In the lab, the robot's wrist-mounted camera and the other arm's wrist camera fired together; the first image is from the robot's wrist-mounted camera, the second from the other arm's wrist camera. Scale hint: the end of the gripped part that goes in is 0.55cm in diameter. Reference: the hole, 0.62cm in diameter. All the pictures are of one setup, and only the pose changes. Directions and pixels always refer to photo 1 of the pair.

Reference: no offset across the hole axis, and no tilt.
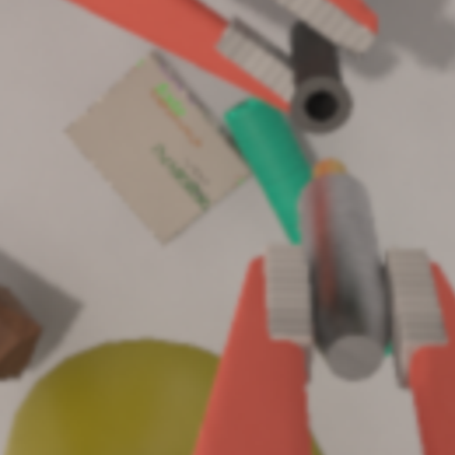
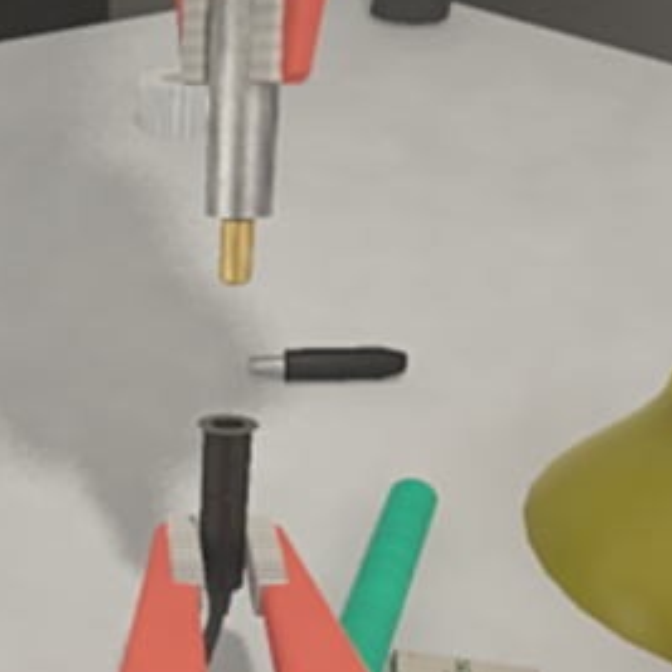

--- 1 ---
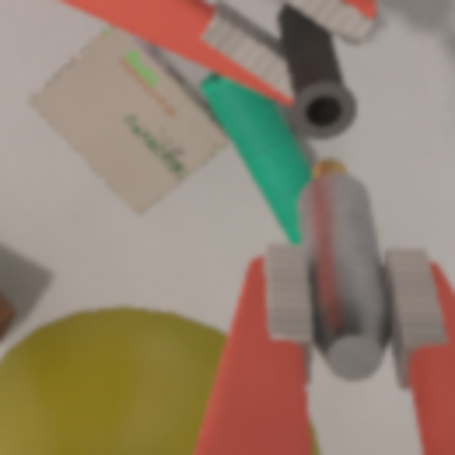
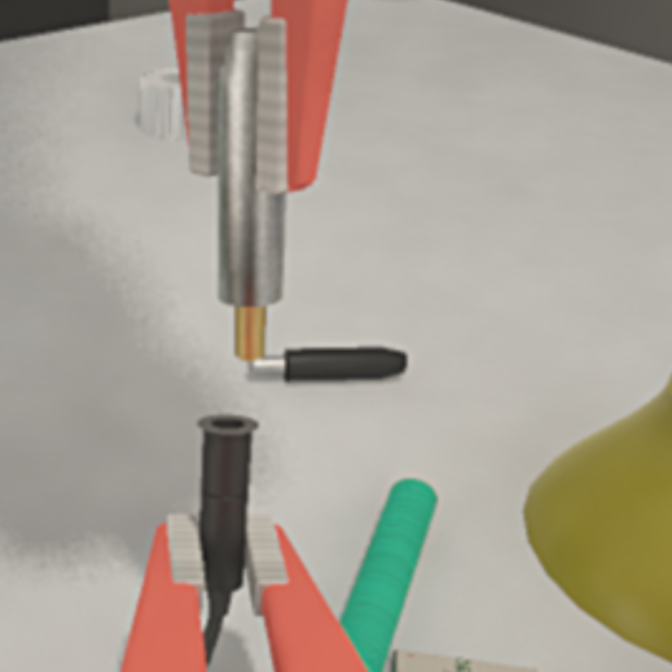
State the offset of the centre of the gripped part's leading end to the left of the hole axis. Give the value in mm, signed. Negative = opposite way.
1.2

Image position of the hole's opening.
[323, 111]

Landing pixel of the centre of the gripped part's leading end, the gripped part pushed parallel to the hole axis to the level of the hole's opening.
[320, 131]

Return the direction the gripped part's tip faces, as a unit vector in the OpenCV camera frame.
[0.04, -0.53, 0.85]

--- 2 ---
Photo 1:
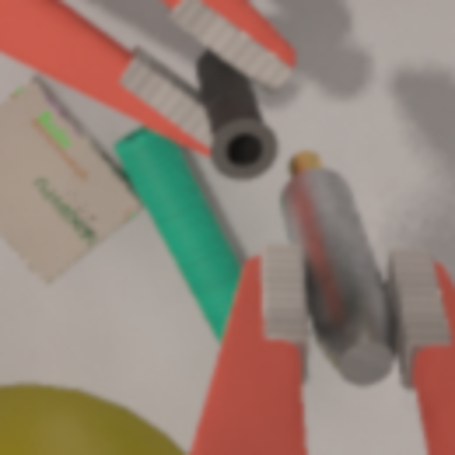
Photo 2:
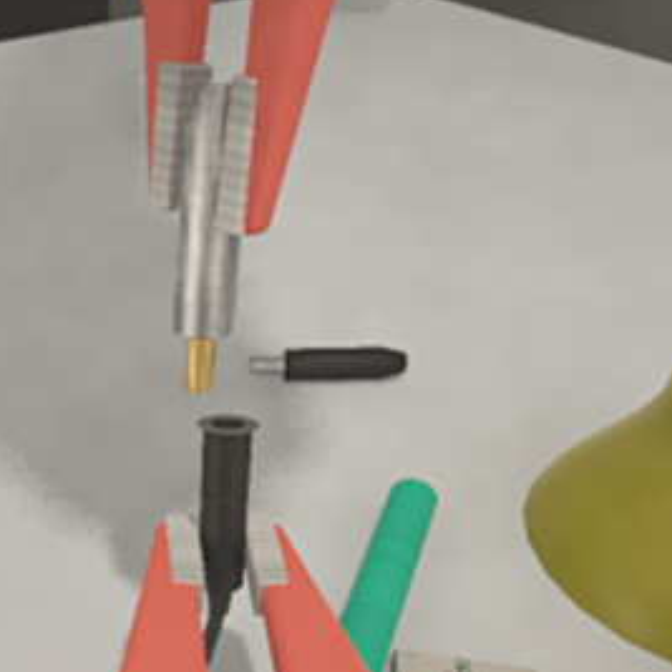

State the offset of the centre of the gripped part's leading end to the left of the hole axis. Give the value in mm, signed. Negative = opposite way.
-8.3

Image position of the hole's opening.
[244, 150]

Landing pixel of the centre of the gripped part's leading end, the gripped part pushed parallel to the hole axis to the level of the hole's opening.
[300, 152]

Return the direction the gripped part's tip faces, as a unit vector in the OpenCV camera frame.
[-0.07, -0.57, 0.82]

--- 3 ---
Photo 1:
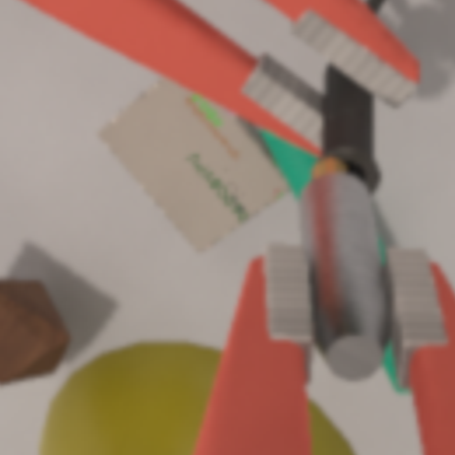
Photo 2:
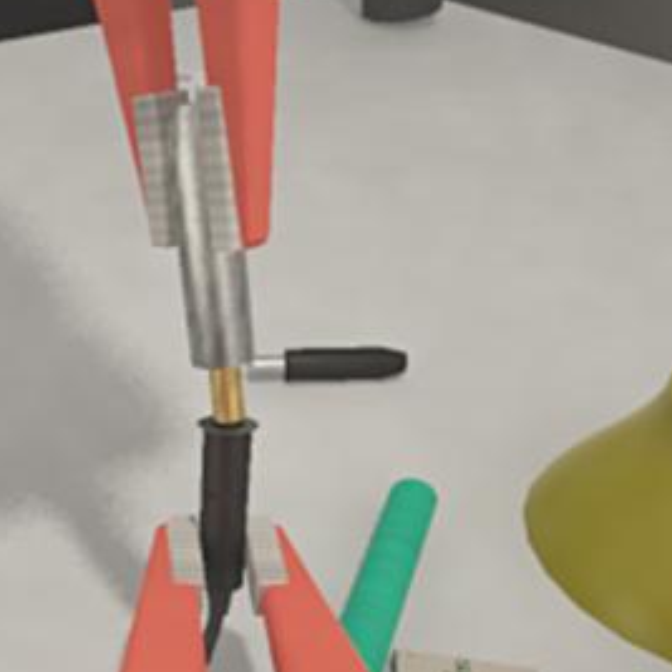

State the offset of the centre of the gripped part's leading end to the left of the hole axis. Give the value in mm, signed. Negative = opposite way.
2.6

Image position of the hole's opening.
[346, 176]

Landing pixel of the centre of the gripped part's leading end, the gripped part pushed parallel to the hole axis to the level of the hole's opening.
[330, 165]

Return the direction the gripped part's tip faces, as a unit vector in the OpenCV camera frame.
[0.04, -0.53, 0.85]

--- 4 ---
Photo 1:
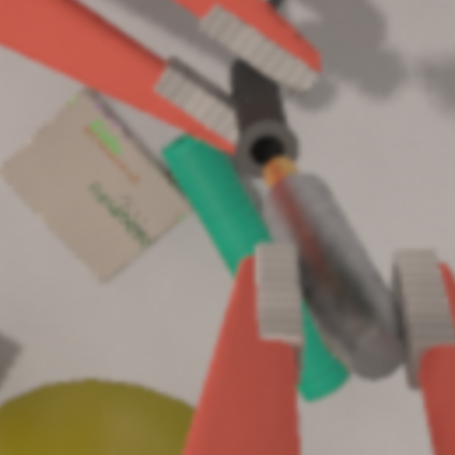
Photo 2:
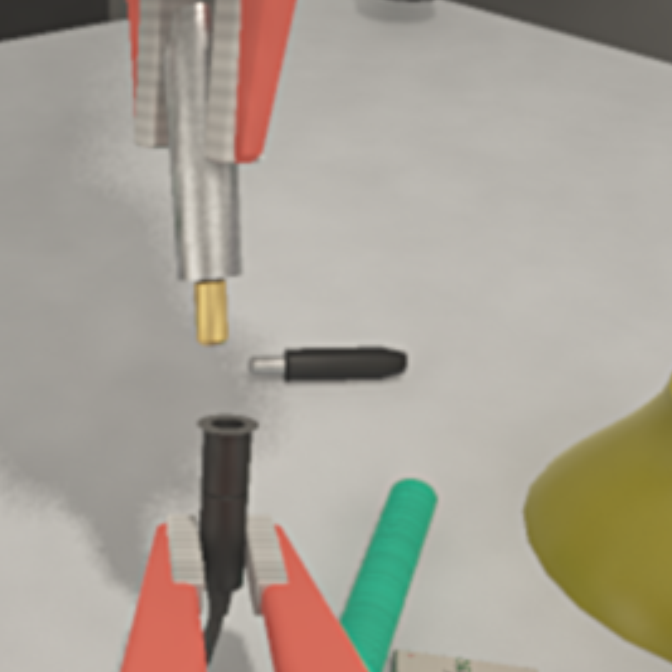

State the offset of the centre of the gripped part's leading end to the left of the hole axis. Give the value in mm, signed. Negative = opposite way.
-1.2

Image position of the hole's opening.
[267, 150]

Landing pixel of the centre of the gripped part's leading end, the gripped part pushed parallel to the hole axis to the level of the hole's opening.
[270, 129]

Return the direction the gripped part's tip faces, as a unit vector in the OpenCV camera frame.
[-0.17, -0.53, 0.83]
